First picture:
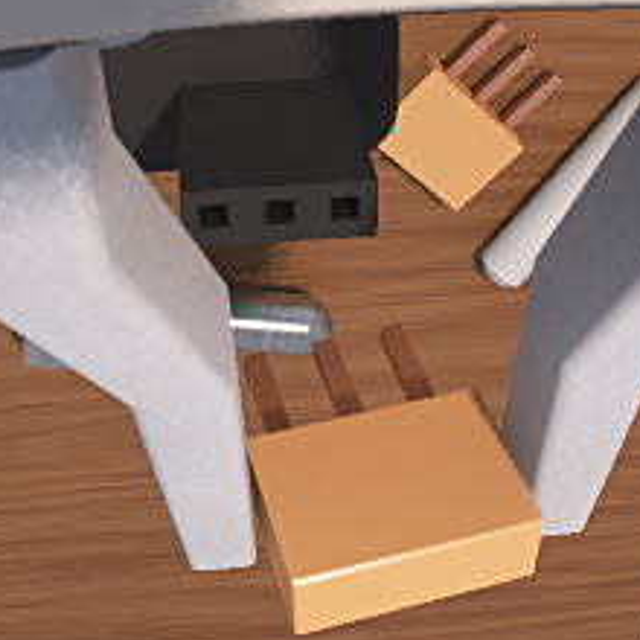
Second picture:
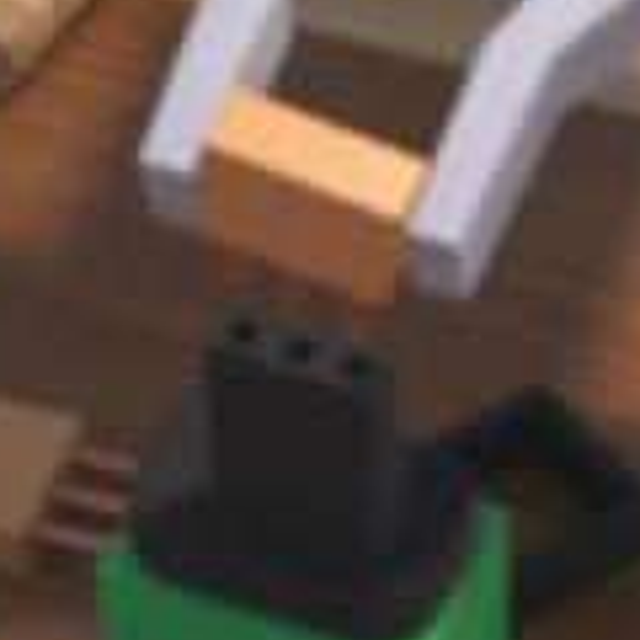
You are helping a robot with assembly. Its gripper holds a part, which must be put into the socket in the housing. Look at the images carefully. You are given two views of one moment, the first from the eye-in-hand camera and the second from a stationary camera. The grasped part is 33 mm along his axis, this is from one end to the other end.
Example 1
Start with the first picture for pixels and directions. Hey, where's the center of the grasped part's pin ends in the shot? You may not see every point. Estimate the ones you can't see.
(323, 347)
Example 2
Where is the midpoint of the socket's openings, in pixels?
(279, 214)
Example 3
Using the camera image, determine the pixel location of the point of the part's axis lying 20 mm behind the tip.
(377, 477)
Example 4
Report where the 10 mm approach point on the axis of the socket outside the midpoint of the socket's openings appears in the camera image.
(285, 256)
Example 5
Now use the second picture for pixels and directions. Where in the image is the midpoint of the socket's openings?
(299, 348)
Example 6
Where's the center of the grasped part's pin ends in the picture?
(293, 306)
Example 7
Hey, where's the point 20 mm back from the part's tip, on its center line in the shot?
(305, 216)
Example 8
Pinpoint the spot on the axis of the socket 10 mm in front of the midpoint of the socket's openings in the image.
(296, 294)
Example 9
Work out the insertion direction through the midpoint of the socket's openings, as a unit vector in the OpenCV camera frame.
[0.04, 0.72, 0.70]
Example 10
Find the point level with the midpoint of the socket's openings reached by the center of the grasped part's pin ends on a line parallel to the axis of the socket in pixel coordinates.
(297, 399)
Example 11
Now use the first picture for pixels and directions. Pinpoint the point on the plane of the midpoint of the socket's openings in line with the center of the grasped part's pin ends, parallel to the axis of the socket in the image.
(310, 269)
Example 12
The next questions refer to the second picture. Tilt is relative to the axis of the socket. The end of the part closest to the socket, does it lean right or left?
It leans left.
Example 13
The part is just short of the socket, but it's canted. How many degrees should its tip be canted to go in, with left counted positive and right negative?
-6°
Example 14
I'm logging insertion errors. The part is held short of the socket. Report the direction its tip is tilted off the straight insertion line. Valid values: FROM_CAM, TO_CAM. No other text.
FROM_CAM
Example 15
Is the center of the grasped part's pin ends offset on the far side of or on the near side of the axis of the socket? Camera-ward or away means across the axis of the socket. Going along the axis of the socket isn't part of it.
Near side
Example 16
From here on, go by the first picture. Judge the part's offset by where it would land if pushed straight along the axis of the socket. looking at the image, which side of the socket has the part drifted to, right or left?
right
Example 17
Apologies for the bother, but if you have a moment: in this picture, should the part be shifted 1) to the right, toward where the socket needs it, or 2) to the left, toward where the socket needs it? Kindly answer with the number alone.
2
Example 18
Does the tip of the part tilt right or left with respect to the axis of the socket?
Left
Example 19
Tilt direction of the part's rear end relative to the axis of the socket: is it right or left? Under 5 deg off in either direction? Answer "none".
Right
